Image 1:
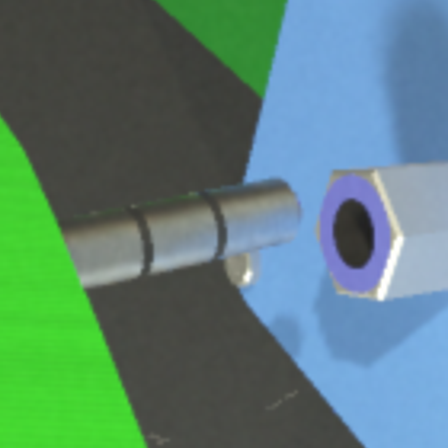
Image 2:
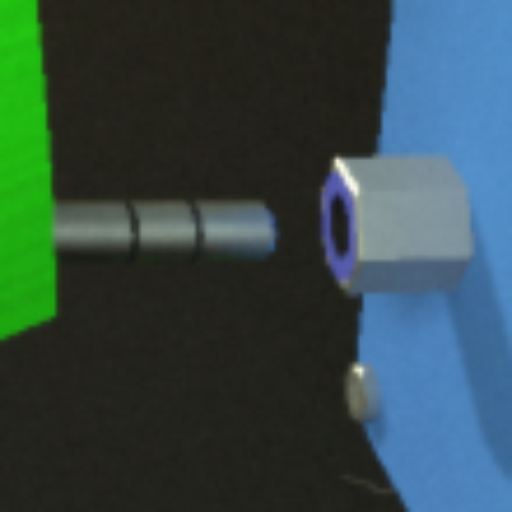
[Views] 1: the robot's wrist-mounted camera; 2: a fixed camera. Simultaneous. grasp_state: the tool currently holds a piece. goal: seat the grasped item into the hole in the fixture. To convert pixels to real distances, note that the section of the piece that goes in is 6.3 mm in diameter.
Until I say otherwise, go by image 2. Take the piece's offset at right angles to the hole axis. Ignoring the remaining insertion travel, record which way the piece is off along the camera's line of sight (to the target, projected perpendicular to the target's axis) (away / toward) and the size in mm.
Away, 3 mm
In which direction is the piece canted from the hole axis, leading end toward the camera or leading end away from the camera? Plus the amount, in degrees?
Away, 6°
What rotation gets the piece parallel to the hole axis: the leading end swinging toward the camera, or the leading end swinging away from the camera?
Toward
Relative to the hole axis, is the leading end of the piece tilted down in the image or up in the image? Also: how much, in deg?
Down, 1°
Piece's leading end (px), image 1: (288, 208)
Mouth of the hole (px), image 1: (353, 234)
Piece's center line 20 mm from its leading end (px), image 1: (100, 248)
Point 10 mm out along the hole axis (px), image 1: (268, 243)
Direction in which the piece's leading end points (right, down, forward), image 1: [0.88, -0.14, 0.45]
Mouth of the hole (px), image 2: (339, 226)
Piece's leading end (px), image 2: (268, 231)
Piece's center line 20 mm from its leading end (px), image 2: (99, 232)
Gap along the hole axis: 7 mm
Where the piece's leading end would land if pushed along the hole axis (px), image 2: (331, 229)
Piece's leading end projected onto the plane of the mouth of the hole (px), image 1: (350, 202)
